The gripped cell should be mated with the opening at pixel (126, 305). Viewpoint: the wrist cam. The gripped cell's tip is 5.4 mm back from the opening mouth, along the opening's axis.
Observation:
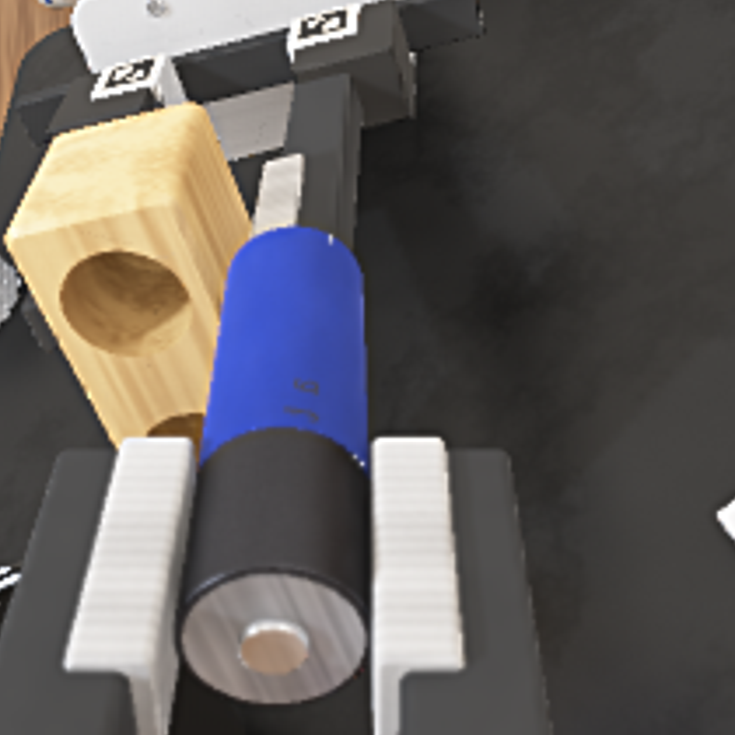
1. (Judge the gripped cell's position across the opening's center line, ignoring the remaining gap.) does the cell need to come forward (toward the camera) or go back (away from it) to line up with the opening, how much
back, 16 mm

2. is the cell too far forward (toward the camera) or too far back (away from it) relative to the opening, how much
too far forward, 16 mm

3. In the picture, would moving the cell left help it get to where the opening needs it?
Yes

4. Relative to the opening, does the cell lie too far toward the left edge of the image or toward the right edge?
It lies too far toward the right edge.

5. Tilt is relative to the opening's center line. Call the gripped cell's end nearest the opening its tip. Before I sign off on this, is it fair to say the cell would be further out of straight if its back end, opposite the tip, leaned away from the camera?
No

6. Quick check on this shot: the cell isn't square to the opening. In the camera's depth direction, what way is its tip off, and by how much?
Away from the camera, 5°

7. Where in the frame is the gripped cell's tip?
(294, 284)

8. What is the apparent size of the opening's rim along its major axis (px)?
134 px

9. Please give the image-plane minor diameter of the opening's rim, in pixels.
103 px

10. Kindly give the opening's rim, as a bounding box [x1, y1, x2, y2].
[59, 251, 191, 356]

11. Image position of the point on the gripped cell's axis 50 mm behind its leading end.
(281, 507)

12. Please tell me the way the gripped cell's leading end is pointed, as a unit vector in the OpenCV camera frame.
[-0.02, -0.50, 0.87]

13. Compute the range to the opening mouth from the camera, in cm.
19.7 cm

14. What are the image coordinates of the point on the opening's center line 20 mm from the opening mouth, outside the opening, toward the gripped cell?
(99, 386)

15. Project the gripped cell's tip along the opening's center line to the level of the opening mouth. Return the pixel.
(297, 264)
